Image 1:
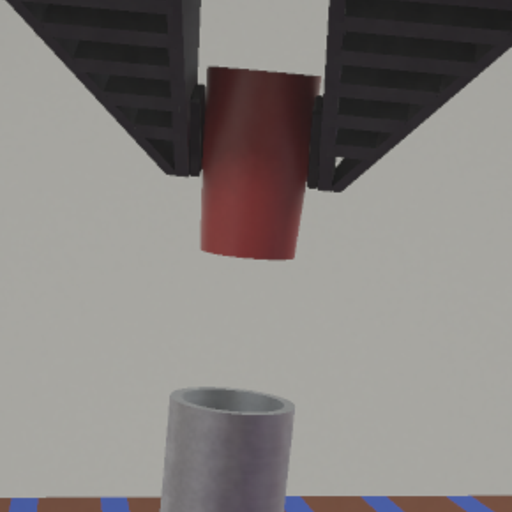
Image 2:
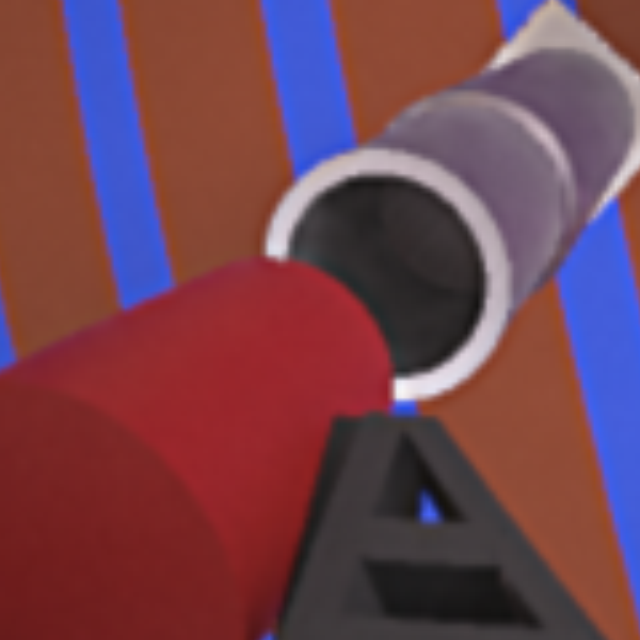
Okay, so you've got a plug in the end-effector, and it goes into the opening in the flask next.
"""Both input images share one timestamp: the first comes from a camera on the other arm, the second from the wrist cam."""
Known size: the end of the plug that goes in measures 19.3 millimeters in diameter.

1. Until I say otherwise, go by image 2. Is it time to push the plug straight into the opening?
Yes. It's lined up and straight, so slide it straight in.
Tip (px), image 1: [247, 253]
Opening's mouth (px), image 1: [232, 400]
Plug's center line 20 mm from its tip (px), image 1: [257, 141]
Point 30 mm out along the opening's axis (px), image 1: [248, 239]
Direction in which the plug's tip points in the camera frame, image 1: [-0.09, 0.96, 0.28]
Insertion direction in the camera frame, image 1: [-0.09, 0.96, 0.28]
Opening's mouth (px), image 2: [384, 277]
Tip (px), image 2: [278, 375]
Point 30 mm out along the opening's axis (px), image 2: [265, 384]
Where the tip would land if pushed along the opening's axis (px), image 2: [384, 279]
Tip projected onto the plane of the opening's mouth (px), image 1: [232, 400]
